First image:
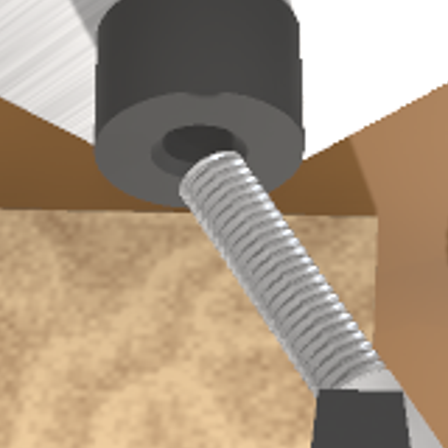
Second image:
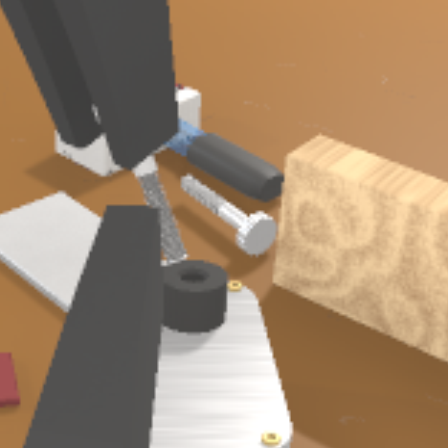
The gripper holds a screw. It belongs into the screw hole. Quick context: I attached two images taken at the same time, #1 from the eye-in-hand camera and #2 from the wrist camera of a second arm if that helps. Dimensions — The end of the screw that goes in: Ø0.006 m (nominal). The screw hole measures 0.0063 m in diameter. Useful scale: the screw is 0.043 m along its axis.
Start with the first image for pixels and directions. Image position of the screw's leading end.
(209, 174)
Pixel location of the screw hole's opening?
(198, 152)
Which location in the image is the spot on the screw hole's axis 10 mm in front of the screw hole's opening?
(199, 253)
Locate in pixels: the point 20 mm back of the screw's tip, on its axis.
(338, 363)
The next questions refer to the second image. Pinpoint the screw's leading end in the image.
(177, 260)
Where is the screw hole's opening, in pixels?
(193, 275)
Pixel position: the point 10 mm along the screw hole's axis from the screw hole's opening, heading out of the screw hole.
(194, 239)
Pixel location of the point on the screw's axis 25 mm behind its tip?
(143, 165)
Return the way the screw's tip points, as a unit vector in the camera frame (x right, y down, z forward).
[0.34, 0.94, 0.06]
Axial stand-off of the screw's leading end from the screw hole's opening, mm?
5.7 mm
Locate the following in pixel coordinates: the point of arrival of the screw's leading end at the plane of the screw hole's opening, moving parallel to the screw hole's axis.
(176, 280)
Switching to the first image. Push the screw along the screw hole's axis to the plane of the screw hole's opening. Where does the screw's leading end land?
(209, 116)
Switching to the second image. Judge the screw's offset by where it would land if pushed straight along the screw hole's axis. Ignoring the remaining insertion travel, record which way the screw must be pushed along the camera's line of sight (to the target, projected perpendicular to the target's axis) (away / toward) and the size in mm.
Away, 3.6 mm
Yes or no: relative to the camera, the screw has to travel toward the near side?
No
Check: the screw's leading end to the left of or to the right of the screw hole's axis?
left
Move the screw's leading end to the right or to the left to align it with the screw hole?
right
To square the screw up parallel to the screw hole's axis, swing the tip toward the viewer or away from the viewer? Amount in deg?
away, 19 degrees
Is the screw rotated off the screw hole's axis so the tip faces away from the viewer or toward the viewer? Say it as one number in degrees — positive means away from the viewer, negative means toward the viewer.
-19
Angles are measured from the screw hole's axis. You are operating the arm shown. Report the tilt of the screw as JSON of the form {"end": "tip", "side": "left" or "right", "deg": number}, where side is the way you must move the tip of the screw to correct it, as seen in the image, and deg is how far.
{"end": "tip", "side": "left", "deg": 22}
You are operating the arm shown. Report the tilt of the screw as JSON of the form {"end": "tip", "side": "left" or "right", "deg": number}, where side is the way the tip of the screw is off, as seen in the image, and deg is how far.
{"end": "tip", "side": "right", "deg": 22}
